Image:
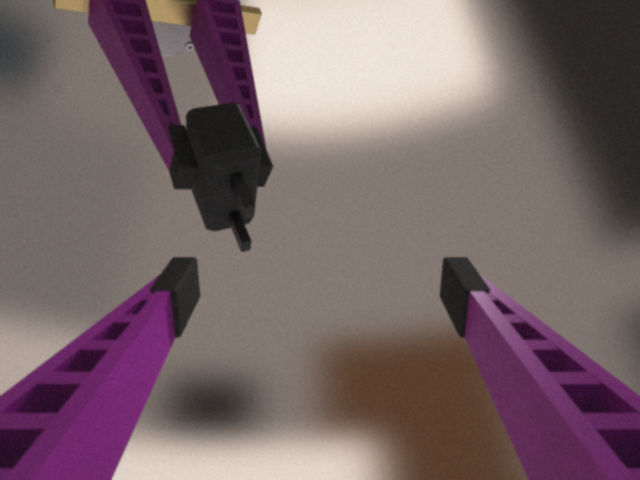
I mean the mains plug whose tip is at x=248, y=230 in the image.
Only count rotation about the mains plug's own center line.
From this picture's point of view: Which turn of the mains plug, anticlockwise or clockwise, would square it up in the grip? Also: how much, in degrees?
12° clockwise
